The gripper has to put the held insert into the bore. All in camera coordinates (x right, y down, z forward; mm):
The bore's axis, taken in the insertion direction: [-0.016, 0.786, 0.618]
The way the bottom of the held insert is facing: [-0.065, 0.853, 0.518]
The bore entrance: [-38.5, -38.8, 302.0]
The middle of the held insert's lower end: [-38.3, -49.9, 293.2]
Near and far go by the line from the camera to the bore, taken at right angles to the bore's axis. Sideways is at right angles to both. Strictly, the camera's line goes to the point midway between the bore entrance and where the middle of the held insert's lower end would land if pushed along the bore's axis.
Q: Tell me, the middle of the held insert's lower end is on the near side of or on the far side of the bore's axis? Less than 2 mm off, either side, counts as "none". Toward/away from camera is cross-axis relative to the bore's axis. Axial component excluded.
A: none

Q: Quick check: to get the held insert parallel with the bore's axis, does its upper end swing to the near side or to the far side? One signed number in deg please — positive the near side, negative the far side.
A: 6

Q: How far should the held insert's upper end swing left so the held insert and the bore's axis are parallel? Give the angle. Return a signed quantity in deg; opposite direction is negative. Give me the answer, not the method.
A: 4
